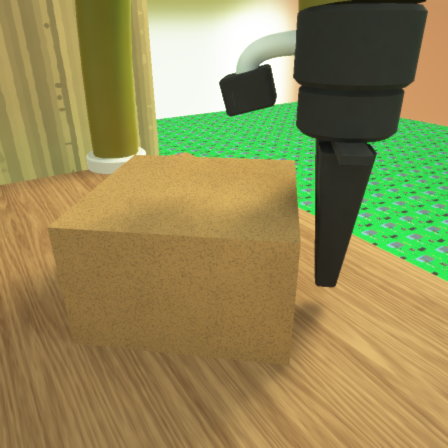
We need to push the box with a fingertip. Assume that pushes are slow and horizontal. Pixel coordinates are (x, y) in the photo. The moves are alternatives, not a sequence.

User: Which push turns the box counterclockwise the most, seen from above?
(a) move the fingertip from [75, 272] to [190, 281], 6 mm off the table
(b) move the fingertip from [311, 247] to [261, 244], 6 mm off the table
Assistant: (b)

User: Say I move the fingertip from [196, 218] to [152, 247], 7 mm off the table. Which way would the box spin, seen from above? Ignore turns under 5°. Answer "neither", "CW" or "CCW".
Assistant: CCW

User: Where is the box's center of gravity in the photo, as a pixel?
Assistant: [197, 240]

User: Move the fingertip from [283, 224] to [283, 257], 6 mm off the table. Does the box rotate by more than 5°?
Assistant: Yes

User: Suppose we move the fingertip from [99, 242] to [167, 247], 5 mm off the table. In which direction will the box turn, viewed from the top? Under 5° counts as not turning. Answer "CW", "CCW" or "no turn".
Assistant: CW

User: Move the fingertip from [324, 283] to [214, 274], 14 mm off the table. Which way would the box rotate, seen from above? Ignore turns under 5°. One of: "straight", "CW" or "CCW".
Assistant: straight
